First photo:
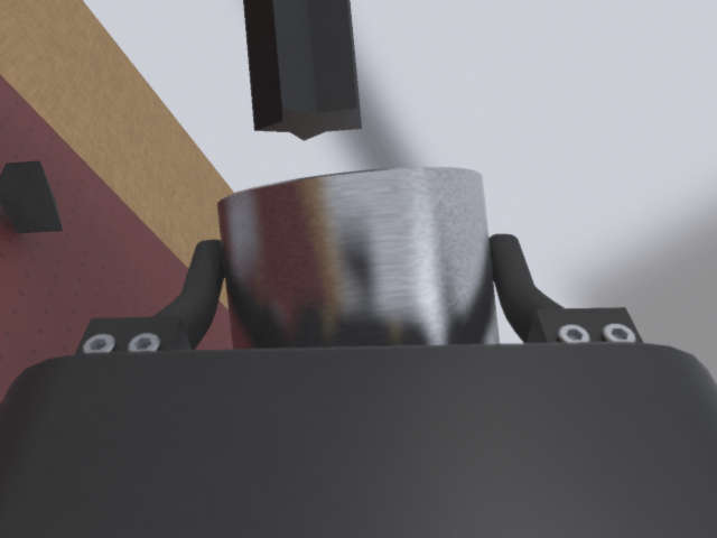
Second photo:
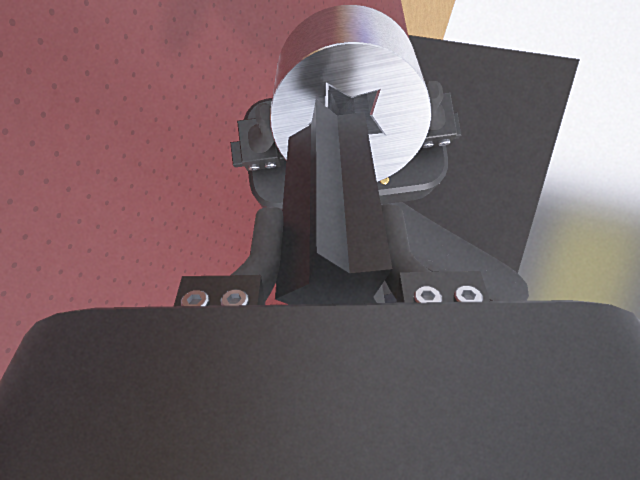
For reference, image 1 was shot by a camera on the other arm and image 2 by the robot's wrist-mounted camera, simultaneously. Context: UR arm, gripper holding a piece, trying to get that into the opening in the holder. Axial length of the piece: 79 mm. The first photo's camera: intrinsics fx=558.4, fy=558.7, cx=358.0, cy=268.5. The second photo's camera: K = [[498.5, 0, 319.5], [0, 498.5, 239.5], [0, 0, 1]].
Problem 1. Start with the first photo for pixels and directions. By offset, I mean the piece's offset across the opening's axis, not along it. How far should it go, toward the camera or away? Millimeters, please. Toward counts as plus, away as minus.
+4.8 mm
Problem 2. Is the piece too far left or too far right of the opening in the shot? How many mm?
Left, 6.6 mm
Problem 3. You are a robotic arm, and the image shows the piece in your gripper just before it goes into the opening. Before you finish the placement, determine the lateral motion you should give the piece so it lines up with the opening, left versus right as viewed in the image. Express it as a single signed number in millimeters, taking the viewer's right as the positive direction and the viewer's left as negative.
+6.6 mm
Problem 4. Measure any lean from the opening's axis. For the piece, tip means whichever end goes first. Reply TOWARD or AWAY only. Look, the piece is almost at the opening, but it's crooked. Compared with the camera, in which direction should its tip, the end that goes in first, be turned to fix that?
AWAY
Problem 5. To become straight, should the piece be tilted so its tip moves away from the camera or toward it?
It should be tilted so its tip moves away from the camera.
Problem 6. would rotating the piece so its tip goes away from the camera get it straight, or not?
yes
